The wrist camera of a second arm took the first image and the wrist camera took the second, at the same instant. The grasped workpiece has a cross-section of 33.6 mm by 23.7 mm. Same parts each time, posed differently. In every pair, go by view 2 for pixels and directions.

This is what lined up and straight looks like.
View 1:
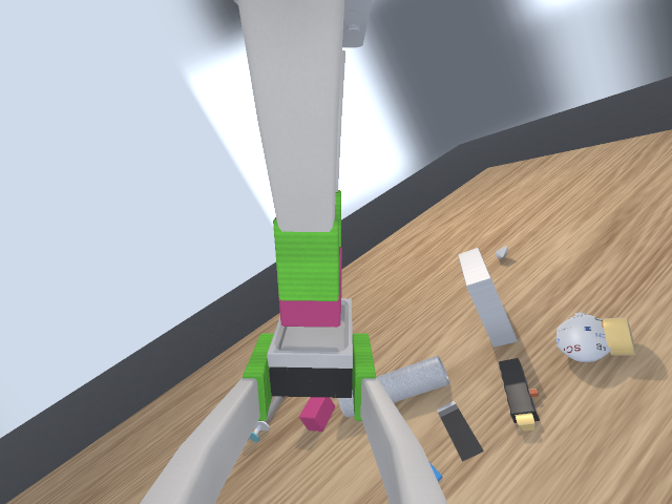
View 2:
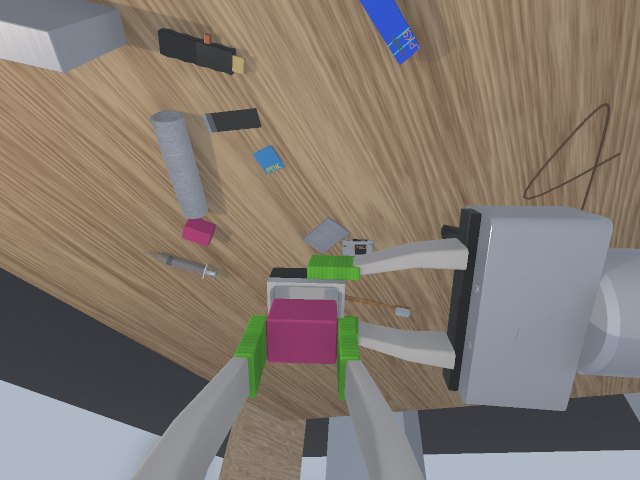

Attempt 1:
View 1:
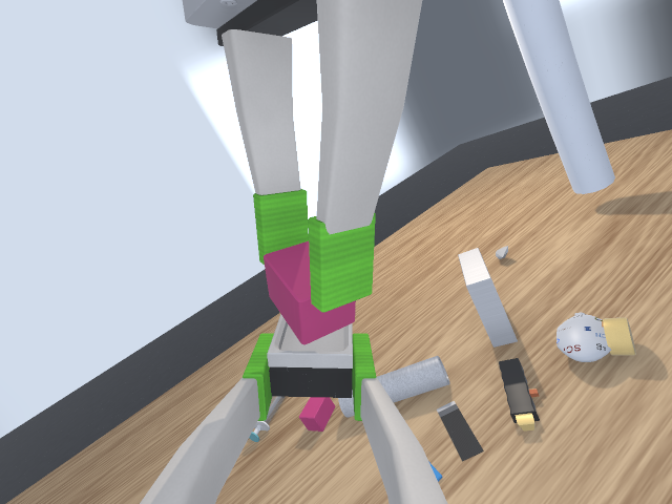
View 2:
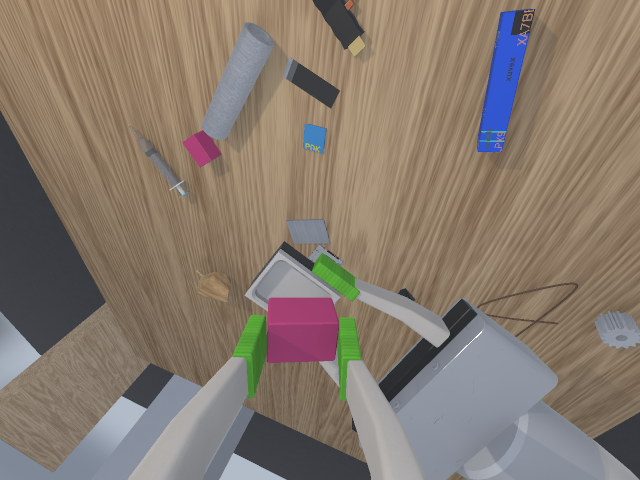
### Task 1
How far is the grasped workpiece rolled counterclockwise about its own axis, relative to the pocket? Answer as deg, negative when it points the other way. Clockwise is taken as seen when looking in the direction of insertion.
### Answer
33
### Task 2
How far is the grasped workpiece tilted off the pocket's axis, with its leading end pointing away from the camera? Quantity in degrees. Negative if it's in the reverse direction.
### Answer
-5
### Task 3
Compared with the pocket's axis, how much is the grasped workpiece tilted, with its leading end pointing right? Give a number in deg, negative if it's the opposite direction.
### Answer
-10
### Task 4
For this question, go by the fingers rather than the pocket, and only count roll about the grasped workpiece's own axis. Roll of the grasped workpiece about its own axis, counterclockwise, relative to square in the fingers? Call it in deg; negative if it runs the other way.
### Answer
-4
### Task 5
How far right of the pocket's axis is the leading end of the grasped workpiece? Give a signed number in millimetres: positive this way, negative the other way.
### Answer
6
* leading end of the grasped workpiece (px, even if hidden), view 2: [299, 315]
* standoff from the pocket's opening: 11 mm

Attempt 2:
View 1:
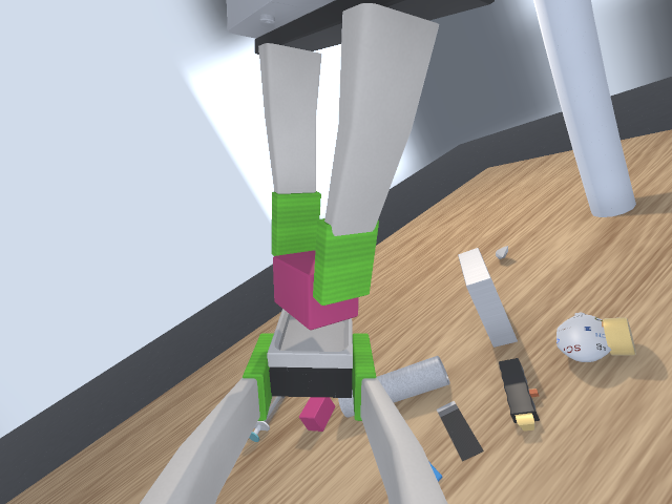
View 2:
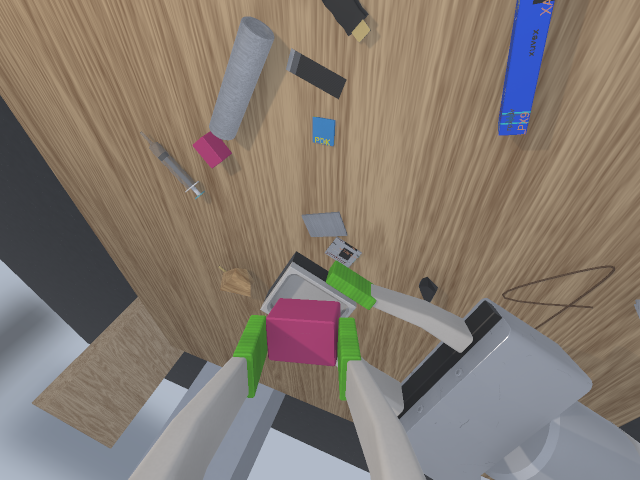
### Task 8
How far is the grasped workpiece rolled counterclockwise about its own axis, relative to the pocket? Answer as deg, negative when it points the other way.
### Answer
36
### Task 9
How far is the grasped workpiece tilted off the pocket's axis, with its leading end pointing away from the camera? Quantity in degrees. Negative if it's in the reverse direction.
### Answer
4
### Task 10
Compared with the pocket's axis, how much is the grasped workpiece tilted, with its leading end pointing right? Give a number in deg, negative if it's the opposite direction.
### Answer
7
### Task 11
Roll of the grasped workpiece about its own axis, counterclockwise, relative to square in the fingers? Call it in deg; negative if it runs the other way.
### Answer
3
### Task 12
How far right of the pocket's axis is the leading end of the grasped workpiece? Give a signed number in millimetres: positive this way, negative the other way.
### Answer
2
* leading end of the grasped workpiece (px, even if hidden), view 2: [309, 319]
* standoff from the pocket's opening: 8 mm

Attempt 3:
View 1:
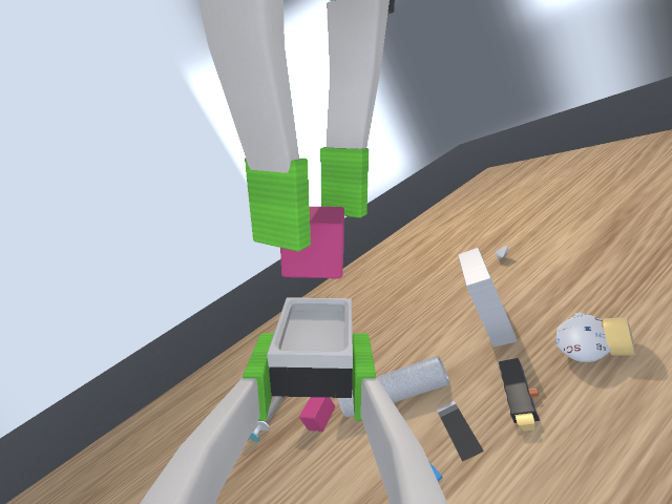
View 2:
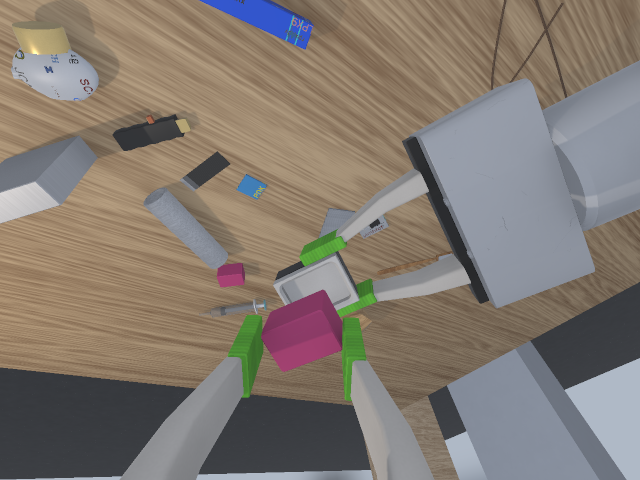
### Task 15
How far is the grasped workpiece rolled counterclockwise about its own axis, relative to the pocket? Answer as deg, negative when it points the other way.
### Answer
0
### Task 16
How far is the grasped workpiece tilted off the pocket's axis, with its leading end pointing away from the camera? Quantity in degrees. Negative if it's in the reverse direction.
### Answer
-1
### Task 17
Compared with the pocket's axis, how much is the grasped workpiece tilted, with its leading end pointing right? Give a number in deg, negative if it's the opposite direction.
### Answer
3
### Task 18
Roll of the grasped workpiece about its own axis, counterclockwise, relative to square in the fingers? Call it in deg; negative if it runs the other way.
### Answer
28
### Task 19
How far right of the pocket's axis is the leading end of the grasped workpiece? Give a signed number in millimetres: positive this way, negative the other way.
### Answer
-4
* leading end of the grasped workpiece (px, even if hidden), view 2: [306, 318]
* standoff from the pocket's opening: 27 mm

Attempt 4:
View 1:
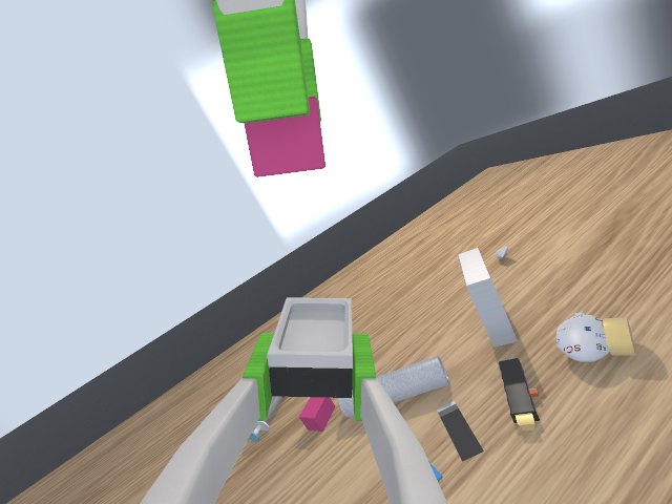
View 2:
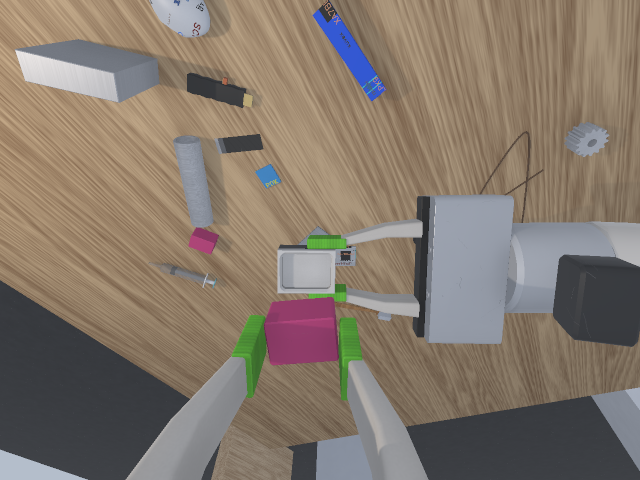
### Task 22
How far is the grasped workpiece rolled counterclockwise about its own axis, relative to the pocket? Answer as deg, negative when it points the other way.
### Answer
7
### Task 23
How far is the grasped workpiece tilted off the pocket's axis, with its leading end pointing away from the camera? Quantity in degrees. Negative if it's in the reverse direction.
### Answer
-7
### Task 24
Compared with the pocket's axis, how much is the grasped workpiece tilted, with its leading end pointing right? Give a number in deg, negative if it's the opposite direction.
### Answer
3
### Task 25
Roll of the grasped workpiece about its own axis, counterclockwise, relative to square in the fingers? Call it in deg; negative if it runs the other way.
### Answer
7
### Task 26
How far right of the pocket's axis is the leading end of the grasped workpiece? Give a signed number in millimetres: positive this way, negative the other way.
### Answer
0
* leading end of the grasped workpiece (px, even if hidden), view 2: [304, 318]
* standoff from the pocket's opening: 67 mm
